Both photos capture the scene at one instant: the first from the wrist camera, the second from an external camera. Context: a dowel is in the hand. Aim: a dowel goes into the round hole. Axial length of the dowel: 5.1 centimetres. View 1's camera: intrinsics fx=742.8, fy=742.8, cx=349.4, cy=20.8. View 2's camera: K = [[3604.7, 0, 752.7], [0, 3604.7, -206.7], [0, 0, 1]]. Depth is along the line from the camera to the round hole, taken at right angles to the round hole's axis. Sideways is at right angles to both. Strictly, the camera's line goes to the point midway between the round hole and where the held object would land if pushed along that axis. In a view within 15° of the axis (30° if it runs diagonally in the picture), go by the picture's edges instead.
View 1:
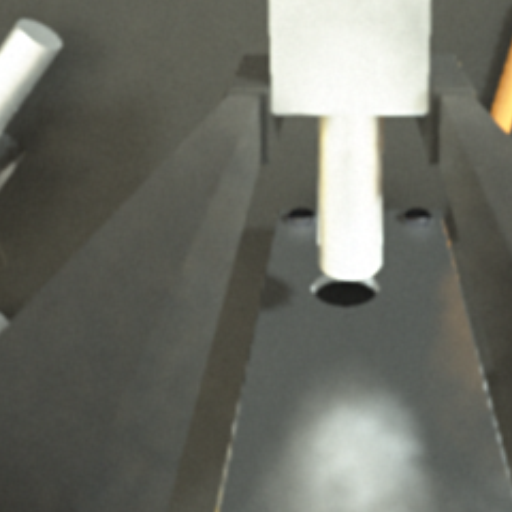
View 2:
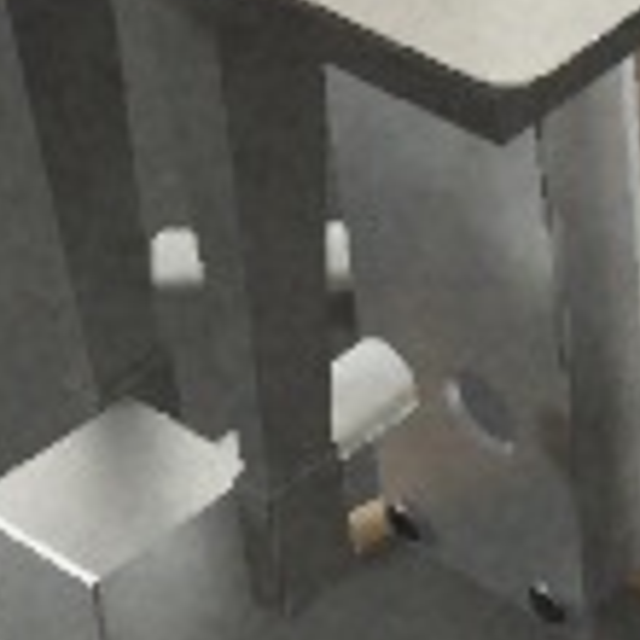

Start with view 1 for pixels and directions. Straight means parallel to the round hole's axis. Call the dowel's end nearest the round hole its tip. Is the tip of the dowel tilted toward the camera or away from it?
away
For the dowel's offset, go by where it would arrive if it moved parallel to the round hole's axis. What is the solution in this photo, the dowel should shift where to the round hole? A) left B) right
A
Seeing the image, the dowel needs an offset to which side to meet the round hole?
The left
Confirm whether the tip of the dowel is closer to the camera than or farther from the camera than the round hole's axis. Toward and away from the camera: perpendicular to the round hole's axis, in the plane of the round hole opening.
Closer
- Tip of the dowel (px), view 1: [349, 261]
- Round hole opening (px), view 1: [345, 287]
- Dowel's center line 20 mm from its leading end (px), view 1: [349, 141]
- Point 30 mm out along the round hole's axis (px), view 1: [345, 126]
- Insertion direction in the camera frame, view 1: [0.00, 0.98, 0.21]
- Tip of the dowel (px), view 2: [386, 376]
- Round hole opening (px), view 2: [479, 410]
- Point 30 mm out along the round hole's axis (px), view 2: [298, 550]
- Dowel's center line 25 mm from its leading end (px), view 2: [225, 488]
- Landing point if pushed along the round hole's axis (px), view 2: [464, 318]
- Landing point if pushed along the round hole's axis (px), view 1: [349, 335]
